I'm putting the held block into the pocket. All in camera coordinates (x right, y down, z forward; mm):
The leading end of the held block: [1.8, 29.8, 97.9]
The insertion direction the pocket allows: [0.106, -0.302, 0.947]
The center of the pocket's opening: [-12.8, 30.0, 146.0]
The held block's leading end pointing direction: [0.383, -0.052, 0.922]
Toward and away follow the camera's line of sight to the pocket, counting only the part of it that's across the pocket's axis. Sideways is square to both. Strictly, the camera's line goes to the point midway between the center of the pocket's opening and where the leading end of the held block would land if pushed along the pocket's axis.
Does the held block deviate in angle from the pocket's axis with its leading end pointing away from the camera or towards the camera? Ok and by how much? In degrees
Away, 9 degrees
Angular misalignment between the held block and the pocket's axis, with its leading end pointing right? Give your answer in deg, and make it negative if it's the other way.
20
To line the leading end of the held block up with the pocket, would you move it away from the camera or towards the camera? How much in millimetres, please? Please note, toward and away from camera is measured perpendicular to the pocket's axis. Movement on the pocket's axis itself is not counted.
Away, 19 mm
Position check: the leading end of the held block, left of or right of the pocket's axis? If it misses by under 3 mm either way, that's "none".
Right
